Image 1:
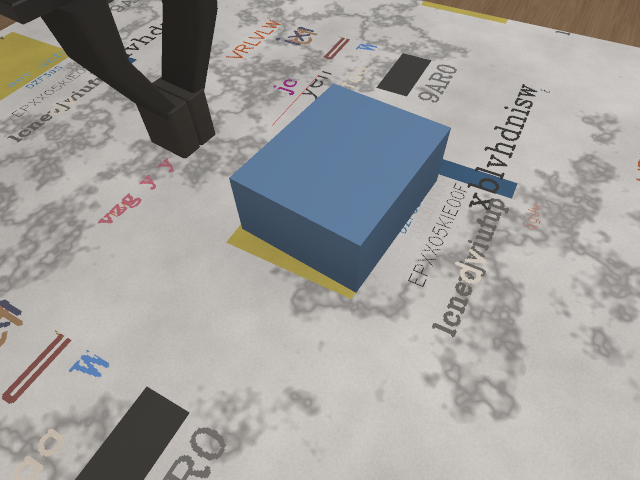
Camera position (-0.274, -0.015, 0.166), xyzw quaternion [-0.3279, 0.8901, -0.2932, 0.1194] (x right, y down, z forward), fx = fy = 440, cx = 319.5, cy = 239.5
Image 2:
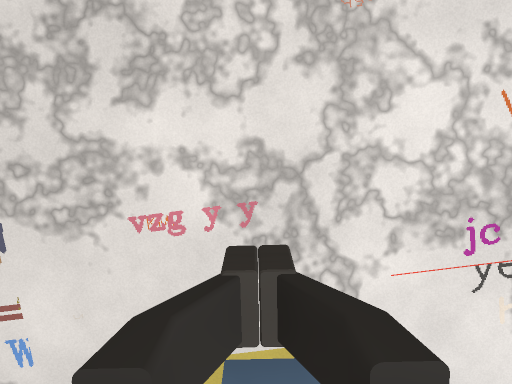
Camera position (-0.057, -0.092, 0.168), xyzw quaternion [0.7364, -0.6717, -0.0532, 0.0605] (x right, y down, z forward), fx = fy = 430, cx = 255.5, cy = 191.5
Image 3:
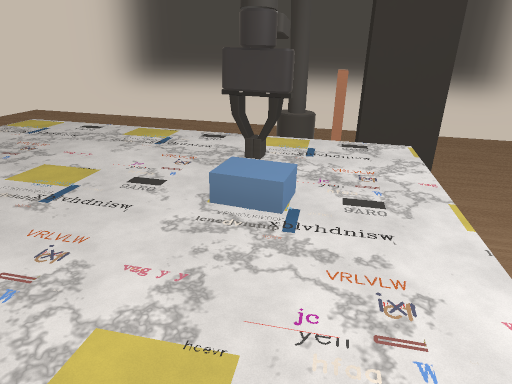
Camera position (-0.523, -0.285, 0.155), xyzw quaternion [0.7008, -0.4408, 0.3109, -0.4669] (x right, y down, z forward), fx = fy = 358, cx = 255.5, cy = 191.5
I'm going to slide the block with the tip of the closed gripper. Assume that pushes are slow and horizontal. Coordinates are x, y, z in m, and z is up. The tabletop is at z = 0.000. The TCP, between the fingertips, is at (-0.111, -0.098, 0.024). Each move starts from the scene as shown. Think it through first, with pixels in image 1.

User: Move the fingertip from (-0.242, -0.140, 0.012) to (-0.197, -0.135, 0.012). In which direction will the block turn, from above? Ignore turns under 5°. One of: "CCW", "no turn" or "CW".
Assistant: Center of mass: (343, 179)
Path: (458, 237) to (368, 195)
Looking along the push, its line passes 0.002 m right of the center of mass.
That leaves almost no lever to turn it.
Answer: no turn

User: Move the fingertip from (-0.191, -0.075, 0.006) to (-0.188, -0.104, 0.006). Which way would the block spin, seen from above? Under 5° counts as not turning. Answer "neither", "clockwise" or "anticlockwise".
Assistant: Center of mass: (343, 179)
Path: (273, 278) to (311, 234)
The line of the push goes through the center of mass.
That leaves almost no lever to turn it.
Answer: neither

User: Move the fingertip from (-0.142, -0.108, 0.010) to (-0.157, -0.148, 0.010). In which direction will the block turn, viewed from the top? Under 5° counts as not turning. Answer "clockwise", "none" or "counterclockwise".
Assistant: Center of mass: (343, 179)
Path: (248, 176) to (322, 147)
Looking along the push, its line passes 0.032 m left of the center of mass.
Pushing on the left turns it clockwise.
Answer: clockwise

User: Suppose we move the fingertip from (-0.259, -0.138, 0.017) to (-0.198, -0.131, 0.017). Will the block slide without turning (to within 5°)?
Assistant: Center of mass: (343, 179)
Path: (496, 254) to (365, 193)
Looking along the push, its line passes 0.002 m left of the center of mass.
That leaves almost no lever to turn it.
Answer: Yes.

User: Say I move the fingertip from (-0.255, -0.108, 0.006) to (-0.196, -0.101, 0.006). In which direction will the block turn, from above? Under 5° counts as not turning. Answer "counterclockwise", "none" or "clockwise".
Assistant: Center of mass: (343, 179)
Path: (441, 311) to (321, 246)
Looking along the push, its line passes 0.031 m left of the center of mass.
Pushing on the left turns it clockwise.
Answer: clockwise

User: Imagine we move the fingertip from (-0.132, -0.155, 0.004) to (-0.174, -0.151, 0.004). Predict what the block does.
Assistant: Center of mass: (343, 179)
Path: (297, 130) to (351, 167)
Looking along the push, its line passes 0.018 m left of the center of mass.
Pushing on the left turns it clockwise.
Answer: It slides, and turns clockwise by about 20° (seen from above).
